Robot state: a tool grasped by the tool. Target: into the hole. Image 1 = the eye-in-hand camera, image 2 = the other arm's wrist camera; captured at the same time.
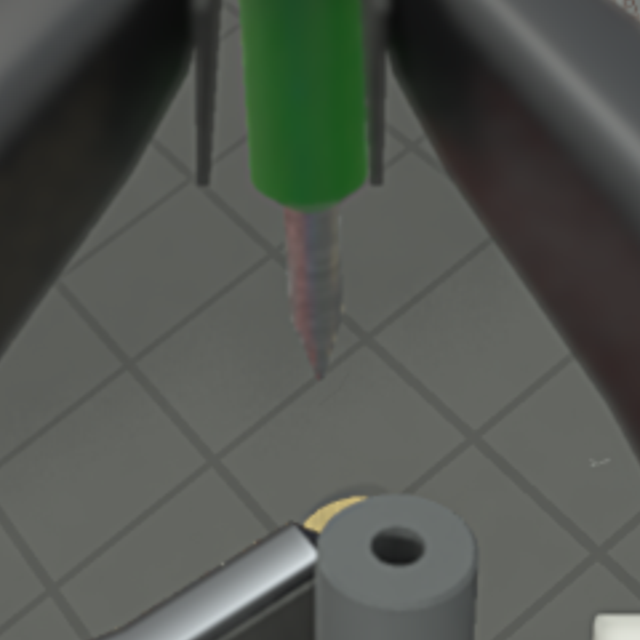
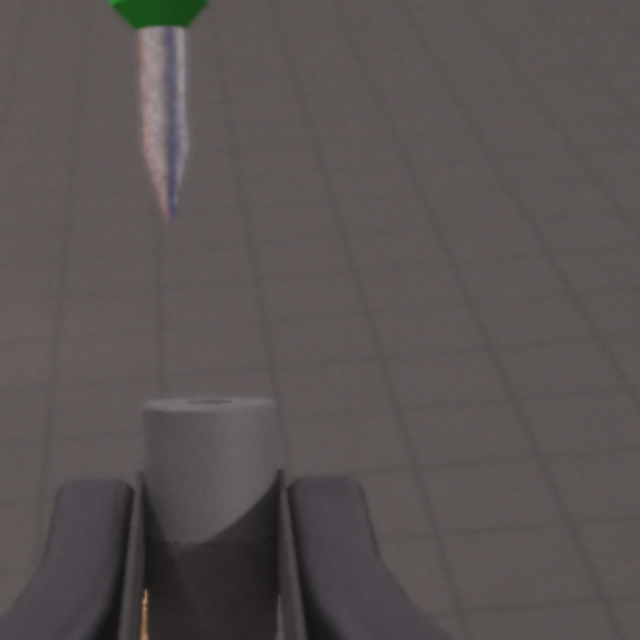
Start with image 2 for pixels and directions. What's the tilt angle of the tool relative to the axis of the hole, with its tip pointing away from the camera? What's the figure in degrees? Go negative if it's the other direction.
3

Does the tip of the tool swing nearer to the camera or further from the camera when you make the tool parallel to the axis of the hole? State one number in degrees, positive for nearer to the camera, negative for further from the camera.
3

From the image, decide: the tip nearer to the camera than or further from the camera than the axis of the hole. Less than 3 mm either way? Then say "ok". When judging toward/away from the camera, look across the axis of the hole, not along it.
nearer

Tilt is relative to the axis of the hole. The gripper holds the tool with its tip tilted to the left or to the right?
The tip is tilted to the right.

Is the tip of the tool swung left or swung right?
It's swung right.
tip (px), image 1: [319, 377]
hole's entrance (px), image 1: [398, 546]
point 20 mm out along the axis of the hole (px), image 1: [405, 335]
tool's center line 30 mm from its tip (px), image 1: [301, 23]
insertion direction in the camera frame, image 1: [-0.02, 0.91, 0.42]
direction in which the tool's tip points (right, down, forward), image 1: [0.04, 0.91, 0.42]
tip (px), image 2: [169, 223]
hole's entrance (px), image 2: [209, 401]
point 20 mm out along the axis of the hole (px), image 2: [206, 179]
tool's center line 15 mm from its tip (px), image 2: [161, 42]
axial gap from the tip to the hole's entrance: 16.0 mm
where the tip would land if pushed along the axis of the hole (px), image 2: [172, 406]
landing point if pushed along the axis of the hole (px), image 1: [317, 544]
